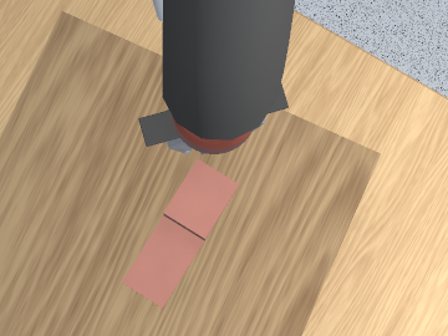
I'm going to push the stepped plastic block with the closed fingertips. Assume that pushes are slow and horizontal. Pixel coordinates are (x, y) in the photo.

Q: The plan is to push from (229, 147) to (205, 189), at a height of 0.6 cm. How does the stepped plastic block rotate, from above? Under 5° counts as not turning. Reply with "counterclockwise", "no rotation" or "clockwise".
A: no rotation
